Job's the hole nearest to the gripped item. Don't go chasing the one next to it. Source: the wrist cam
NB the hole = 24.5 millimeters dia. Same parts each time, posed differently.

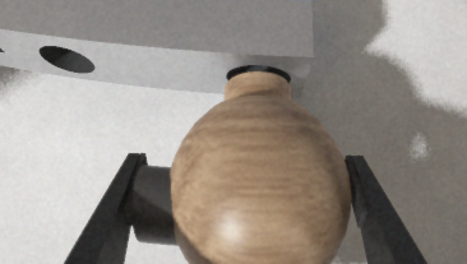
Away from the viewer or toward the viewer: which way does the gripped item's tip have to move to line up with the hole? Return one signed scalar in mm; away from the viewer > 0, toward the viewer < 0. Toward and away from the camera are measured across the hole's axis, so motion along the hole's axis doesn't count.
2.9
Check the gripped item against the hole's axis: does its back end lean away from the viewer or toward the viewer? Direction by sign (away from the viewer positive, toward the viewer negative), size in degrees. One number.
-8
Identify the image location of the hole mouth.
(258, 78)
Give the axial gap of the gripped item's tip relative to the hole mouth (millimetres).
5.0

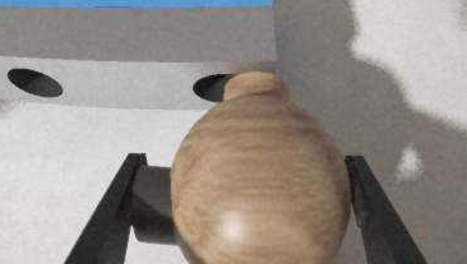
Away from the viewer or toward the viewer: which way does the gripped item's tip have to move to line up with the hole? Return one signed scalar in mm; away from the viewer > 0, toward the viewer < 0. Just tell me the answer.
2.4
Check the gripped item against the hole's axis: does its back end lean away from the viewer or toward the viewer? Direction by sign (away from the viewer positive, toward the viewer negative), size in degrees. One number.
-2
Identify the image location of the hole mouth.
(225, 89)
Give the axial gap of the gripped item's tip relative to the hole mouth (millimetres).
0.8

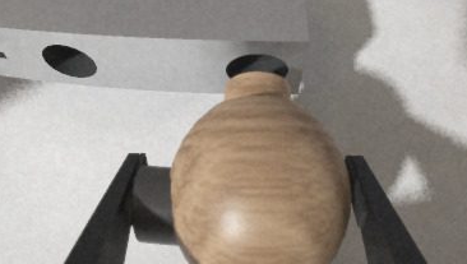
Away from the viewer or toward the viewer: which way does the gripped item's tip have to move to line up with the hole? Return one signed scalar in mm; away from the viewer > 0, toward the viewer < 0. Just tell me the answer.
5.3
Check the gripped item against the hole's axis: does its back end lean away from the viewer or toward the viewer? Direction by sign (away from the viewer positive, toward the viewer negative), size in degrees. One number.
0
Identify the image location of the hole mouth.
(257, 71)
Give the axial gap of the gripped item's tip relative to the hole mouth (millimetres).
10.5
